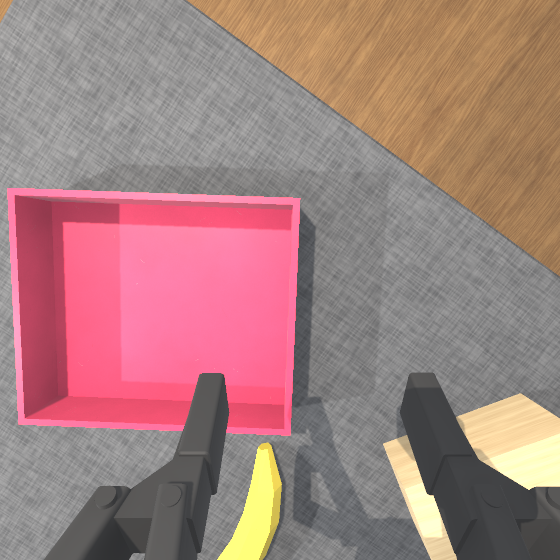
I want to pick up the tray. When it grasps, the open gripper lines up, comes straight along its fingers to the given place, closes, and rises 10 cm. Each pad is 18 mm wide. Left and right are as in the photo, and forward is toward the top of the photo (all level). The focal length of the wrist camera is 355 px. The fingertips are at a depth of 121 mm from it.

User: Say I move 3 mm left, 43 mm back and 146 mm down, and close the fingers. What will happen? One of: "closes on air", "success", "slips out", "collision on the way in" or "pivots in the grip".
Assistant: collision on the way in

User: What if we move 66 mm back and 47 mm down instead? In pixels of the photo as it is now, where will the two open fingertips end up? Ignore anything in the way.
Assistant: (244, 481) and (366, 482)

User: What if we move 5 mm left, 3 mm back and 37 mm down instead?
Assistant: (229, 365) and (364, 365)

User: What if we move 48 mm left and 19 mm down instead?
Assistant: (113, 372) and (265, 372)

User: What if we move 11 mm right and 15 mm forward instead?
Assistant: (258, 351) and (437, 350)

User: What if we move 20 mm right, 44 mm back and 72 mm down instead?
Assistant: (285, 414) and (394, 414)
